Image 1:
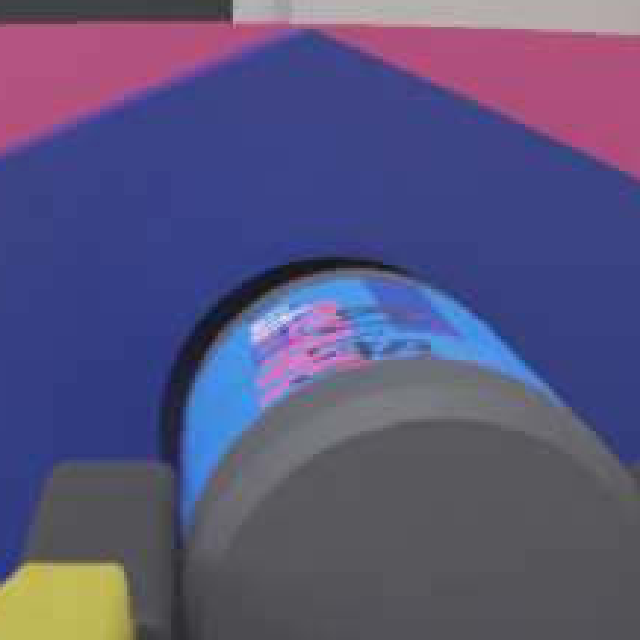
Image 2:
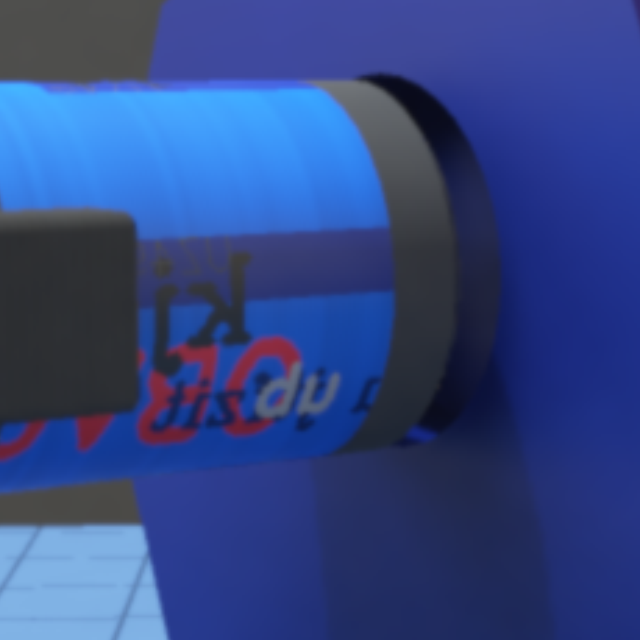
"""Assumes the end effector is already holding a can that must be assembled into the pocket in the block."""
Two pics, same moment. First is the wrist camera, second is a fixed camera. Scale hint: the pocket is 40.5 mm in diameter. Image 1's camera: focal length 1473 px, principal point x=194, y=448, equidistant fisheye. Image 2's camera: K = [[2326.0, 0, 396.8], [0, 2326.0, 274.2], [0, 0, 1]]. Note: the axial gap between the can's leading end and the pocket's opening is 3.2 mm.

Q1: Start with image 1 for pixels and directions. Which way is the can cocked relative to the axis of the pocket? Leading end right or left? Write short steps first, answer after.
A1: Leading end at x=352, y=435
50 mm back along its center line: x=414, y=591
If it were straight, that would be at x=459, y=593
The difference has a component of 44.8 px left
At about 11.67 px/mm, that's 44.8 / 11.67 = 3.8 mm
Its tail end leans asin(3.8 / 50) = 4° that way, so its leading end points right
Answer: Right
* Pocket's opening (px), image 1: x=331, y=427
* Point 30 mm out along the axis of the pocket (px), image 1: x=382, y=506
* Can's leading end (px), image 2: x=368, y=265
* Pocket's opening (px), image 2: x=382, y=260
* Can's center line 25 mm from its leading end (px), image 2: x=157, y=278
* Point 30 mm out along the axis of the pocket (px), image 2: x=141, y=279
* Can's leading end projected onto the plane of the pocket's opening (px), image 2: x=393, y=263
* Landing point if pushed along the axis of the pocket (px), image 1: x=347, y=428
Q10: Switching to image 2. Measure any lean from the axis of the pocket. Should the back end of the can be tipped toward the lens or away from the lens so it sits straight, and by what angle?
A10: Toward the lens, 4°
